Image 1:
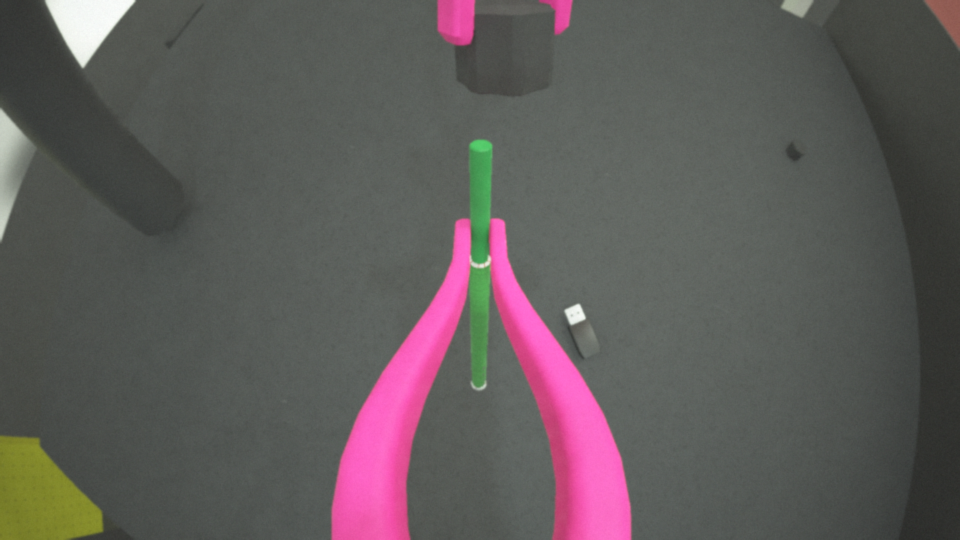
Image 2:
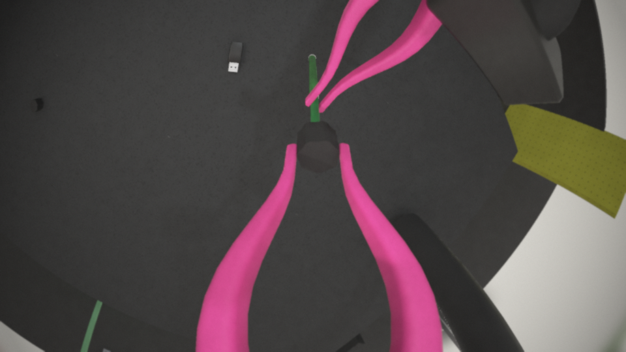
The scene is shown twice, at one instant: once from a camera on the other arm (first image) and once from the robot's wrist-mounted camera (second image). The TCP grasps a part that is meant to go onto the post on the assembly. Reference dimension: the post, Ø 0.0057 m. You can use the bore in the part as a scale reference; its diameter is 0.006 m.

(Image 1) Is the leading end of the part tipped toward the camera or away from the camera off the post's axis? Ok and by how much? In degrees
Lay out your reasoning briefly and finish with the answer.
If it were straight, the part would be seen about 69° from end-on
It's seen about 70° from end-on
Its back end leans 70 - 69 = 1° away from the camera, so its leading end points toward the camera
So: 1° toward

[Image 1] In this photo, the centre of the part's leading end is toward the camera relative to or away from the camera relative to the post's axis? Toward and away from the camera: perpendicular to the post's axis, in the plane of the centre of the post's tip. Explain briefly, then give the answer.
Image 1: leading end at (504,79), post at (480,144)
Image 2: leading end at (316,136), post at (315,128)
Let g be the gap along the axis, d the offset away from image 1's camera, and s the offset to the right in image 1
s ≈ 5.0 mm
In image 1 it looks 14.0 mm out along the axis: 0.86 g + 0.51 d - 0.02 s = 14.0
In image 2 it looks 0.3 mm across the axis (right is positive): -0.63 d - 0.78 s = 0.3
Solving: g = 20.3 mm, d = -6.7 mm
So: Toward

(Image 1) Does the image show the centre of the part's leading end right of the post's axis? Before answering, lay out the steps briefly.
Leading end at (504,79), post at (480,144)
Gap along the axis ≈ 20.3 mm
Pushed straight on, it lands at (501,159)
Its miss has a component of 20.9 px right
Scale that way ≈ 4.13 px/mm
Offset = 20.9 / 4.13 = 5.1 mm
So: Yes
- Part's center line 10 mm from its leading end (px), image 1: (504,33)
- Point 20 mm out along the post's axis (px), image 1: (481,69)
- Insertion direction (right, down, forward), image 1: [-0.01, 0.67, 0.74]
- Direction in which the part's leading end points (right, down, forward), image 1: [0.03, 0.68, 0.73]
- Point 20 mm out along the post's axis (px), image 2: (316,149)
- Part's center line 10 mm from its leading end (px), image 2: (317,149)
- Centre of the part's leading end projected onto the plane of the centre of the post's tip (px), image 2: (315,115)
